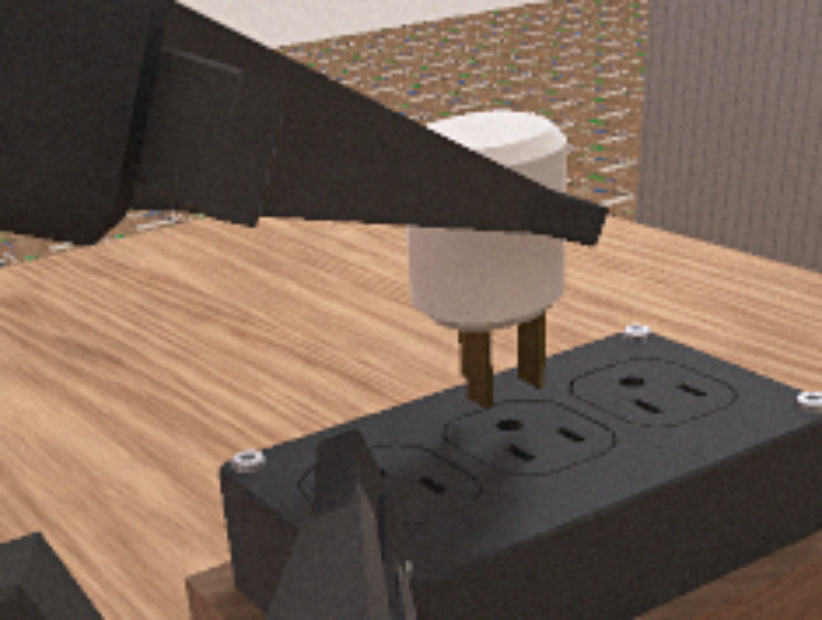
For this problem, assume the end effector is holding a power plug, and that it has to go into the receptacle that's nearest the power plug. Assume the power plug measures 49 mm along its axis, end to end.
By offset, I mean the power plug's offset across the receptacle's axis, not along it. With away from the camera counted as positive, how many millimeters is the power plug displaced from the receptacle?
4.7 mm
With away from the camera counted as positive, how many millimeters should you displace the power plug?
-4.7 mm
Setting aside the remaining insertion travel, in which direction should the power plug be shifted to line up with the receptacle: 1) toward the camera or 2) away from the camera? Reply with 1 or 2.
1
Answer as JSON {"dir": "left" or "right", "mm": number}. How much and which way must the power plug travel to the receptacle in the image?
{"dir": "right", "mm": 7.6}
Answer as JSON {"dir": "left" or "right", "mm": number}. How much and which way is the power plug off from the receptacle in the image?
{"dir": "left", "mm": 7.6}
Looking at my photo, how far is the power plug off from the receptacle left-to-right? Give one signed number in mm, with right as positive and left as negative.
-7.6 mm
